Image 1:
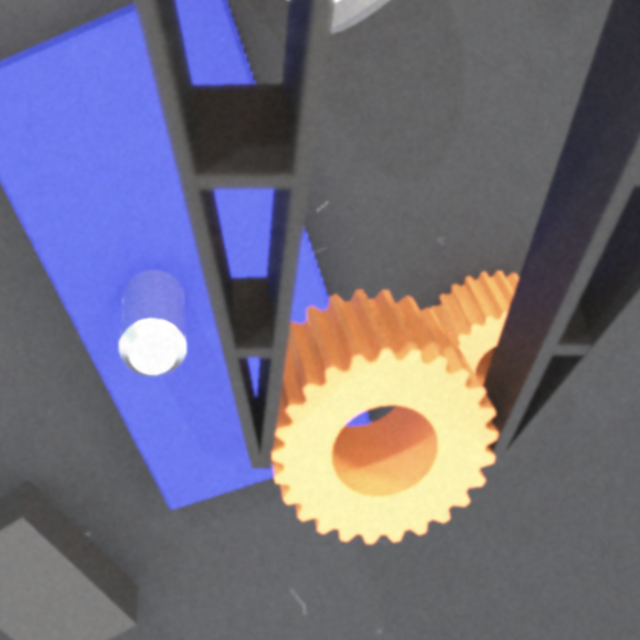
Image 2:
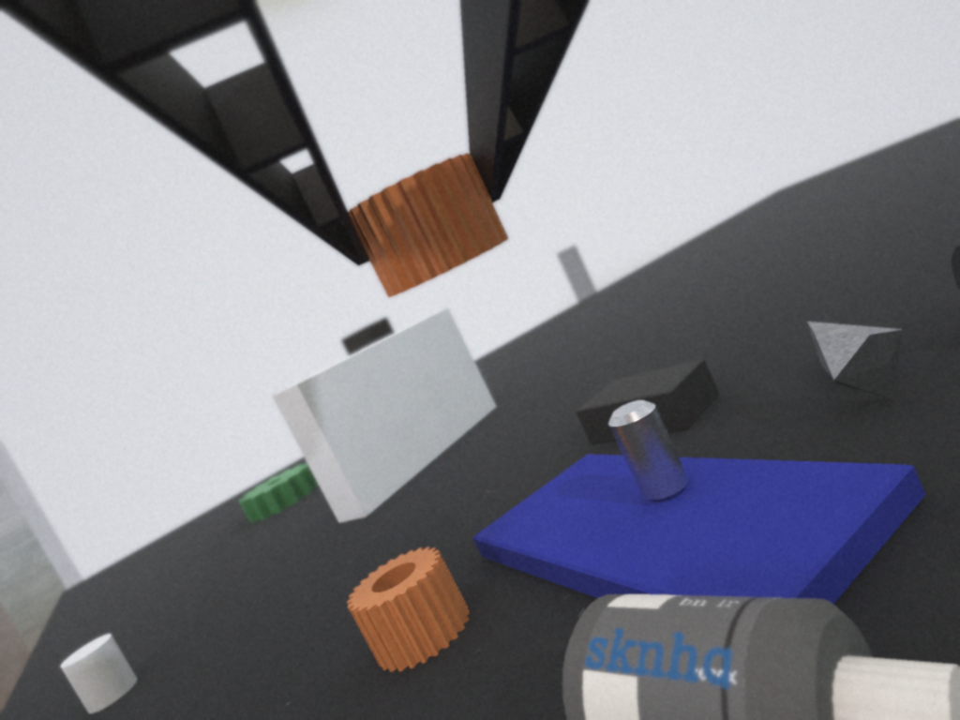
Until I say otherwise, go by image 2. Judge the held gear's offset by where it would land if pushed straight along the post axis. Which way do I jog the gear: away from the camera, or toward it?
away
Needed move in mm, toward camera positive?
-32 mm
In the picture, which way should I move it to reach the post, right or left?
right
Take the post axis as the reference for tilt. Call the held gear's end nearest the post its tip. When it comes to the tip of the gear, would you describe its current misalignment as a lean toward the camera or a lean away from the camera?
Away
